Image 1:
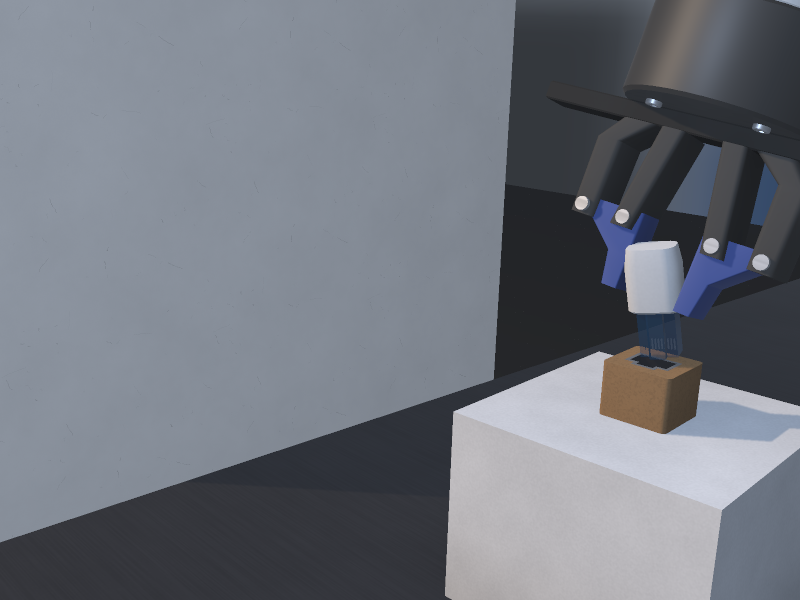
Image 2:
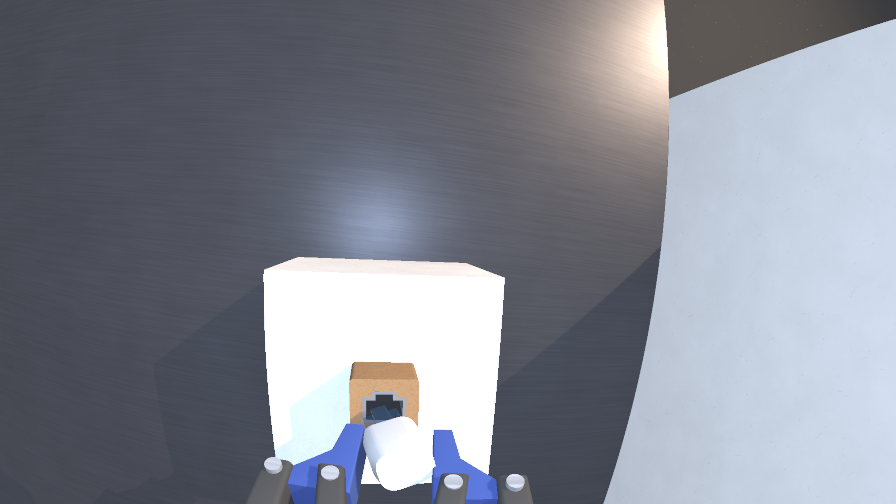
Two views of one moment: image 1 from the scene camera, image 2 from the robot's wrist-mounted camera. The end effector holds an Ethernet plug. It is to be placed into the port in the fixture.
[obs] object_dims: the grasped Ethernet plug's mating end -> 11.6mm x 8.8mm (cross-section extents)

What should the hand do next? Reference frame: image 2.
Swing the Ethernet plug's back end 9 degrees to the left and 6 degrees further from the camera, pivoting on its tip. Turn it 15 degrees clockwise, as seen from its back end. Shift the Ethernet plug 1.1 mm to the right and 3.2 mm nearer to the camera. Then push it straight in.
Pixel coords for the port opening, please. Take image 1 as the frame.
[653, 361]
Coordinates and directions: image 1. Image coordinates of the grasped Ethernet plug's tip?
[661, 354]
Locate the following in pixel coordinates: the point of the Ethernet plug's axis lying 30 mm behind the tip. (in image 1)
[653, 261]
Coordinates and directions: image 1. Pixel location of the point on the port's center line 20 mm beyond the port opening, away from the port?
[660, 300]
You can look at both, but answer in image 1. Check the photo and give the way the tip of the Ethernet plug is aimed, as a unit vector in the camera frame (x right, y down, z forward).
[0.16, 0.96, 0.24]
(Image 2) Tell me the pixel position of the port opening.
[384, 410]
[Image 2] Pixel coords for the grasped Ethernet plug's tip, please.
[381, 421]
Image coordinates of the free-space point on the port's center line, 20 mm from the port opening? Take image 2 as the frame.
[386, 439]
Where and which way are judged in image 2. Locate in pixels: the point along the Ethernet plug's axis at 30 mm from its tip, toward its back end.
[401, 459]
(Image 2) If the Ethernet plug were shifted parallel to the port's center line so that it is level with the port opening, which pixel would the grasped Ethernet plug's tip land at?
[381, 418]
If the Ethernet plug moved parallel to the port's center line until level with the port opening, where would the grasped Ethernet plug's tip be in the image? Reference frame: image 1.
[661, 360]
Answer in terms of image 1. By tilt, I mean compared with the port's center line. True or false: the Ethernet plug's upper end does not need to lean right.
false
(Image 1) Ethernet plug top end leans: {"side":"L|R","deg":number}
{"side":"L","deg":11}
